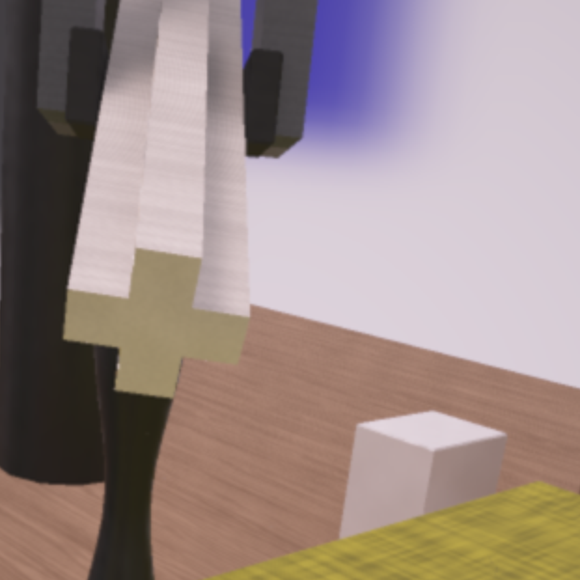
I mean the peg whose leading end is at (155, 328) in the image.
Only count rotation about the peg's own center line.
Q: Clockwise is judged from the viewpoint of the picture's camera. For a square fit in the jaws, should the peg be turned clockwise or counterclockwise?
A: Counterclockwise
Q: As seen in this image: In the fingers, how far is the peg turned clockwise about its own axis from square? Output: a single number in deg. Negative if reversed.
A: 4
